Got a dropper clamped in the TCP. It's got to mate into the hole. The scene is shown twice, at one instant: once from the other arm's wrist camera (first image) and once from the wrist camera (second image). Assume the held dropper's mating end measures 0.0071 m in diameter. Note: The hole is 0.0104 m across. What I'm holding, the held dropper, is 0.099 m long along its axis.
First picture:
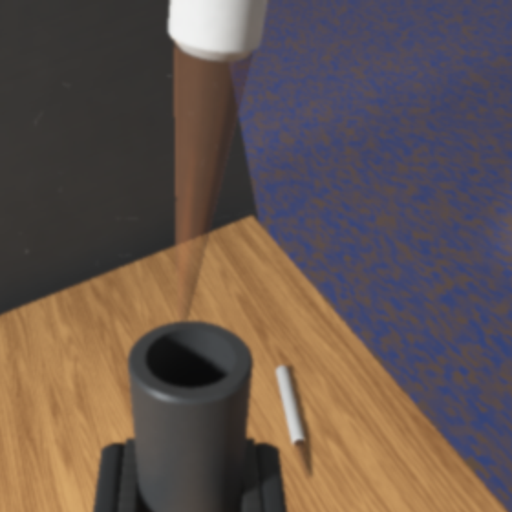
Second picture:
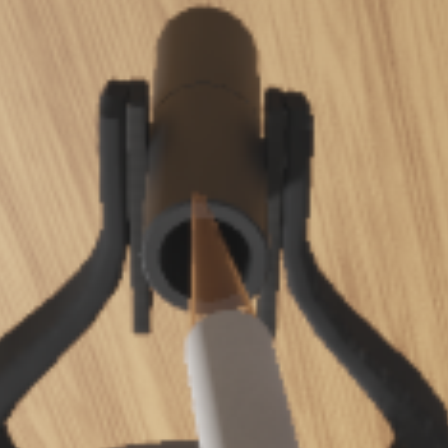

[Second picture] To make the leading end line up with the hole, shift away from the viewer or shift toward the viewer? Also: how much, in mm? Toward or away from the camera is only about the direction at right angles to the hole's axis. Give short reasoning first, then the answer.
The second picture: leading end at (198, 199), hole at (205, 260)
The first picture: leading end at (183, 316), hole at (190, 357)
Let g be the gap along the axis, d the offset away from the second picture's camera, and s the offset to the right in the second picture
s ≈ -0.9 mm
In the second picture it looks -6.3 mm out along the axis: 0.48 g + 0.88 d + 0.01 s = -6.3
In the first picture it looks 4.9 mm out along the axis: 0.76 g - 0.65 d = 4.9
Solving: g = 0.2 mm, d = -7.3 mm
Answer: away, 7.3 mm

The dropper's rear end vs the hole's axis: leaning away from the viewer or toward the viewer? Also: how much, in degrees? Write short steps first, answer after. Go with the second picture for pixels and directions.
If it were straight, the dropper would be seen about 27° from end-on
It's seen about 26° from end-on
Its rear end leans 27 - 26 = 1° toward the viewer, so its leading end points away from the viewer
Answer: toward, 1°
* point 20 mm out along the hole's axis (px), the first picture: (190, 191)
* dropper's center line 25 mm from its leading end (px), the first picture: (207, 100)
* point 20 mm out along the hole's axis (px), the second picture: (205, 359)
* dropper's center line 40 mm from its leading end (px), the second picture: (241, 407)
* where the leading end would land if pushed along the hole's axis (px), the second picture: (198, 198)
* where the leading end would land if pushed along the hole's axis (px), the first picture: (183, 317)

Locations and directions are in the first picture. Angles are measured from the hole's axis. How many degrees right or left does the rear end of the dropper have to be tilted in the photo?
6° left.

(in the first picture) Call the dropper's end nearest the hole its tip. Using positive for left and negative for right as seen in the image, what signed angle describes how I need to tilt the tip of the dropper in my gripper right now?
-6°

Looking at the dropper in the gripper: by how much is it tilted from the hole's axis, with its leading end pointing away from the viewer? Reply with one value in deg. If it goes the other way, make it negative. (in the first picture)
-1
